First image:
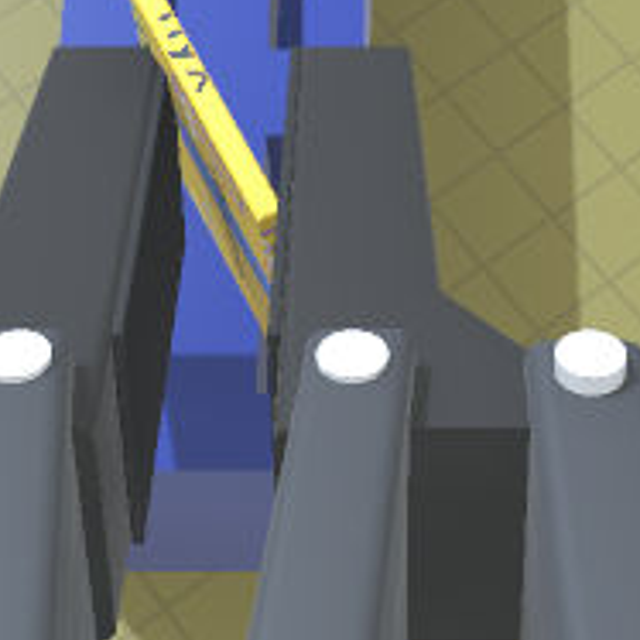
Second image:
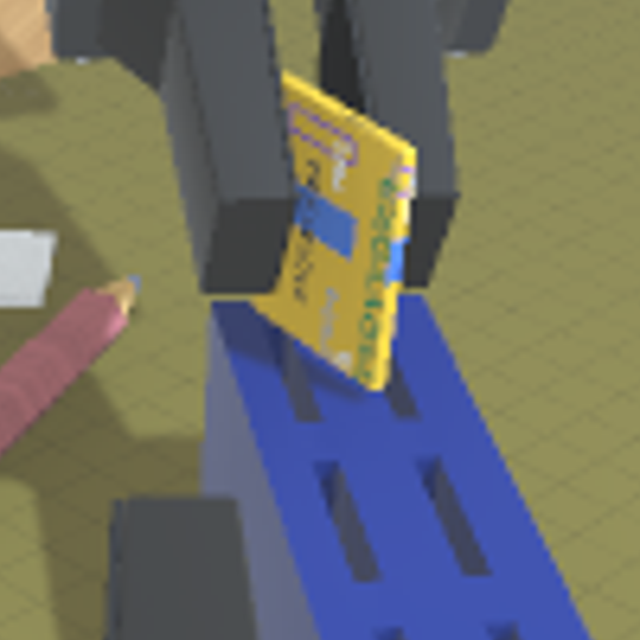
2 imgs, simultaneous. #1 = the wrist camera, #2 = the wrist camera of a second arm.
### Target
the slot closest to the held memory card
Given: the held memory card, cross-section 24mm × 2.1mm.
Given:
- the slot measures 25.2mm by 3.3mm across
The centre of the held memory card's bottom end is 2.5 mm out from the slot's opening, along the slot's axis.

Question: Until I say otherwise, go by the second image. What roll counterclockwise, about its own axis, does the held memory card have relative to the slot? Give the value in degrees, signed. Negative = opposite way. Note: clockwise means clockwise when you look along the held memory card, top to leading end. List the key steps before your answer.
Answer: Across its leading end, its midline runs from (310, 349) to (323, 345)
Matched to the slot, that would run from (309, 347) to (325, 347)
So it's rolled about 28° counterclockwise
So: 28
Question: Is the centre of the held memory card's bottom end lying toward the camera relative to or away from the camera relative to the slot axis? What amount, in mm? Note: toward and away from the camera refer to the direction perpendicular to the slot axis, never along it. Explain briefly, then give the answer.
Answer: The second image: leading end at (317, 347), slot at (292, 371)
The first image: leading end at (240, 263), slot at (279, 260)
Let g be the gap along the axis, d the offset away from the second image's camera, and s the offset to the right in the second image
s ≈ 2.9 mm
In the second image it looks 3.2 mm out along the axis: 0.88 g + 0.48 d = 3.2
In the first image it looks 0.2 mm out along the axis: 0.39 g - 0.86 d + 0.34 s = 0.2
Solving: g = 2.5 mm, d = 2.1 mm
So: Away, 2.1 mm
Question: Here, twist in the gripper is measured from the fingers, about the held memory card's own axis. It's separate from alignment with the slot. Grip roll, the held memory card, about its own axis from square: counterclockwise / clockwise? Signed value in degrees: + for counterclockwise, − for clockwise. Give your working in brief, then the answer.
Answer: Across its leading end, its midline runs from (310, 349) to (323, 345)
Square in the fingers, that would run from (309, 347) to (325, 347)
So it's rolled about 28° counterclockwise
So: 28
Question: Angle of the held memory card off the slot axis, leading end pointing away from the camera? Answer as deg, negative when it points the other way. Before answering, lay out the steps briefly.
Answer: If it were straight, the held memory card would be seen about 62° from end-on
It's seen about 60° from end-on
Its top leans 62 - 60 = 2° toward the camera, so its leading end points away from the camera
So: 2
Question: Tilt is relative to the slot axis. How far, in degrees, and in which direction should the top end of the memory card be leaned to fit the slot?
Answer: 2° to the left
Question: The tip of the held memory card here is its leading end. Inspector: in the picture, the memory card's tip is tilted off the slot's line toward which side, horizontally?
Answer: Left
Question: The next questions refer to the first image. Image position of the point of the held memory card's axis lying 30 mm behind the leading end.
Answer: (203, 102)
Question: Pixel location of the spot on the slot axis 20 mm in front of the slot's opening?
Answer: (266, 166)
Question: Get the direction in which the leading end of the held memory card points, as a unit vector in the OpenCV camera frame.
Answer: [0.02, 0.47, 0.88]
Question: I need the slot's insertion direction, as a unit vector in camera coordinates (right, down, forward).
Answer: [0.00, 0.44, 0.90]
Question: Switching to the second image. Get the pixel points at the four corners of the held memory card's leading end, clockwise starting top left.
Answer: (252, 308), (265, 304), (384, 388), (371, 392)
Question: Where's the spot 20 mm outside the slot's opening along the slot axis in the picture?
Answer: (303, 226)
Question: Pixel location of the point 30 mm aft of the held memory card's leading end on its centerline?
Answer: (342, 127)
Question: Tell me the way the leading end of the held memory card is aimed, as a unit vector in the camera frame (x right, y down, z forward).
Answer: [-0.07, 0.81, 0.58]
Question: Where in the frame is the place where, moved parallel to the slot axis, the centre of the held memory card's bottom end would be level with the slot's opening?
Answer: (315, 365)
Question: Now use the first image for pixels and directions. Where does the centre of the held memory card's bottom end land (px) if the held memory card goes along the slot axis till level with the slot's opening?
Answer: (242, 274)
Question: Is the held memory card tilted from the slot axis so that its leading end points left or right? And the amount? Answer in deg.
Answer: Right, 1°
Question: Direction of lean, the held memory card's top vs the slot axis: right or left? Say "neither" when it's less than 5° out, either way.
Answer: neither
